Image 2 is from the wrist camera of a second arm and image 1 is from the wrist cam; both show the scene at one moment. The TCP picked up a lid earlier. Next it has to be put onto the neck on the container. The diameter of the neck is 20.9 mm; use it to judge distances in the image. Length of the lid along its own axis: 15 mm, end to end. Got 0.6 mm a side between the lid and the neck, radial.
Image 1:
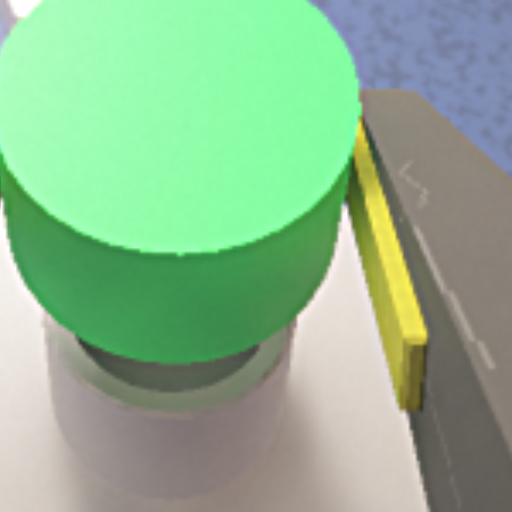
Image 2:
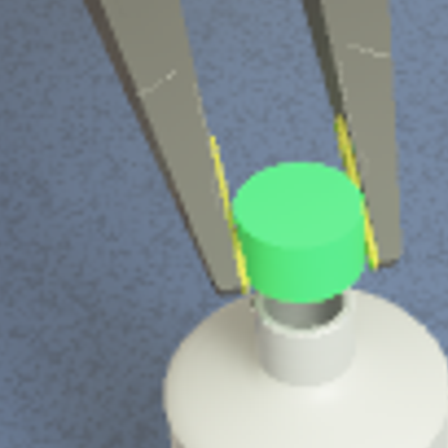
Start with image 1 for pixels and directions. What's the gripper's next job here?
It's lined up and straight, so push it straight on.

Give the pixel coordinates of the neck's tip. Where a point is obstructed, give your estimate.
(169, 290)

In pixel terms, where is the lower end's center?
(172, 208)

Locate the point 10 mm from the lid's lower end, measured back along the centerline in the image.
(173, 129)

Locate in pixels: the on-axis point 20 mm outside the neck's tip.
(173, 145)

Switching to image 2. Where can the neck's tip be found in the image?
(303, 299)

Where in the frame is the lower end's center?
(301, 260)

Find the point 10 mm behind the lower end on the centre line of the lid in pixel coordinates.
(300, 222)

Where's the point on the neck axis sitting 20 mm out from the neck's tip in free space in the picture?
(299, 226)

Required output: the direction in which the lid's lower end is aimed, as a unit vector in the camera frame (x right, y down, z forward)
[-0.02, 0.63, 0.77]

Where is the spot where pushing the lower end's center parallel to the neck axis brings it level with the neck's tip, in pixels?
(304, 301)

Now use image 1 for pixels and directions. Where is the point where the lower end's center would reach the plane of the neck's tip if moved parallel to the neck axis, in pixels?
(169, 286)

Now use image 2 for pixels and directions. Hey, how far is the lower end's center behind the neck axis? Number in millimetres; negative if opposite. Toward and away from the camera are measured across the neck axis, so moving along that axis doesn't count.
-0.4
